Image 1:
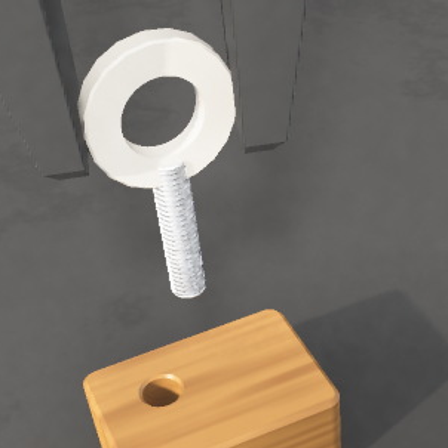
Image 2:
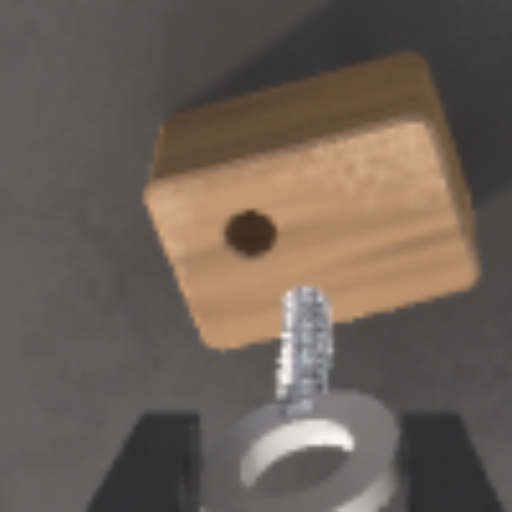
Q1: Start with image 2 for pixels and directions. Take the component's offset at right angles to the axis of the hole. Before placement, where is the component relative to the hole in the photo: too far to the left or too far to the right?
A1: It's too far to the right.

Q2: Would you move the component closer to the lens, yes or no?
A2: No

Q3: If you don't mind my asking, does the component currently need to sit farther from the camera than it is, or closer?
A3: farther
